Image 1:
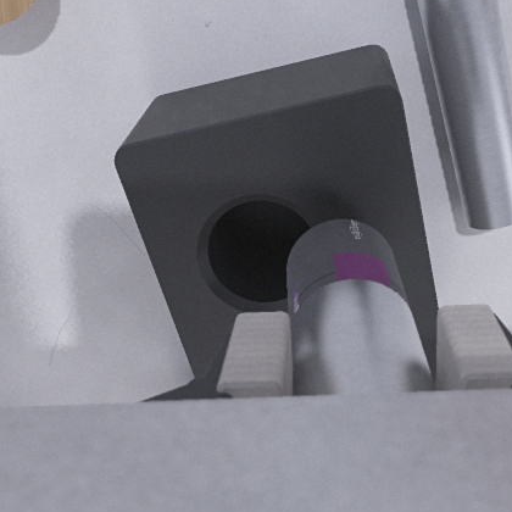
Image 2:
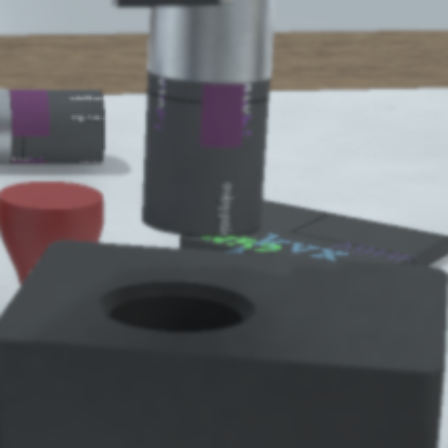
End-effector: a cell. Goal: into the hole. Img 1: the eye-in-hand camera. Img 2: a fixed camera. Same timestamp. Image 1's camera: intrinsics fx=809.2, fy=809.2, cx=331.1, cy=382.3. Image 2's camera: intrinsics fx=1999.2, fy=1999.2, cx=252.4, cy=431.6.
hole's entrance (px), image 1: [262, 257]
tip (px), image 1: [340, 269]
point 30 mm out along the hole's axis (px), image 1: [250, 328]
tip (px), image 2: [201, 224]
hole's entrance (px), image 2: [176, 306]
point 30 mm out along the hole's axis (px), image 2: [182, 131]
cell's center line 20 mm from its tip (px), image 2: [207, 110]
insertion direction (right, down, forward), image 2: [-0.05, 0.92, 0.38]
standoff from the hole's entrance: 9.8 mm
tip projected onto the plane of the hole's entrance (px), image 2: [199, 278]
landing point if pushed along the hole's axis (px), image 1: [340, 249]

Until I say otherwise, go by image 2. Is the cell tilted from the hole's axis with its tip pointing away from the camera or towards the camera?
towards

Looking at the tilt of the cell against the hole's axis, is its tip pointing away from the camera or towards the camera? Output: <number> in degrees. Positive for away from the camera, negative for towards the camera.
-3

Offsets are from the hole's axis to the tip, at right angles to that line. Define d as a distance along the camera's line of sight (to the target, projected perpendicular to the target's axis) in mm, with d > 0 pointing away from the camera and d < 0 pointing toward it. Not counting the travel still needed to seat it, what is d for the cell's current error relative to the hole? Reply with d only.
15.6

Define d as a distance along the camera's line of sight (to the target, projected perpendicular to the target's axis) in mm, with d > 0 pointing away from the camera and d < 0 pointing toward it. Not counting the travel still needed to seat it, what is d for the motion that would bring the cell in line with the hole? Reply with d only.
-15.6

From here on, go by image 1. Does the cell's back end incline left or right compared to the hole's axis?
right

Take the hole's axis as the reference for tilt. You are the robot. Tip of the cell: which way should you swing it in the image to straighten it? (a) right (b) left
a
